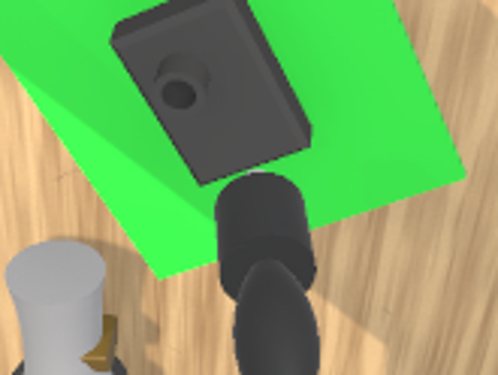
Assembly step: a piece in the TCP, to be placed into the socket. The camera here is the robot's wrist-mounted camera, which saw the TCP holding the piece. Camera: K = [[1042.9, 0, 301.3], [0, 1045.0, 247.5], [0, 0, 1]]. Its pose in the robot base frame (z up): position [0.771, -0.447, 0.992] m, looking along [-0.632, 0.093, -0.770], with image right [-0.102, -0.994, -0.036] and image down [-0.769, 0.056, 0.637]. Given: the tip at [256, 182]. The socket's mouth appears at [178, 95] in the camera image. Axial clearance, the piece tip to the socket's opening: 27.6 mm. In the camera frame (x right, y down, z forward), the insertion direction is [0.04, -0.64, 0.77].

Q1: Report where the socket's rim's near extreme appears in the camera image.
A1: [180, 81]

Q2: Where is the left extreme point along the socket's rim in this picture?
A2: [161, 92]

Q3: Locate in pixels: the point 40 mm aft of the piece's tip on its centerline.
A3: [276, 341]

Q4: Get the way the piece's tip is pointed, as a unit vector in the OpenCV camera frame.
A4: [-0.11, -0.63, 0.77]

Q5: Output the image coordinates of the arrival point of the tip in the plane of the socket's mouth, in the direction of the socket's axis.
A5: [266, 99]

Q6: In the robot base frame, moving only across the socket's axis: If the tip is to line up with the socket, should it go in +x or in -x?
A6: +x

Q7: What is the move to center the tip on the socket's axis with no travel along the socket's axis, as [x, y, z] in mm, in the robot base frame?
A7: [2.4, 17.1, 0.0]

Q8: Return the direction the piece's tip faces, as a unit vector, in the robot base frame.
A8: [0.01, 0.14, -0.99]

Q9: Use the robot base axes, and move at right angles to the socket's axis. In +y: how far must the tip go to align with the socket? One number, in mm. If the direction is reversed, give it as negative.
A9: 17.1

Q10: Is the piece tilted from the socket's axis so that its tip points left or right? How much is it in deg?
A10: Left, 8°

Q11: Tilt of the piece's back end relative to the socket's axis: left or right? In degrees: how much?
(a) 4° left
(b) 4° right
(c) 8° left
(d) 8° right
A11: d

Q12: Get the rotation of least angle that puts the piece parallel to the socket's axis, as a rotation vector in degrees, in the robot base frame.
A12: [-8, 1, 0]

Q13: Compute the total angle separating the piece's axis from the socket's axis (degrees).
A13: 8°
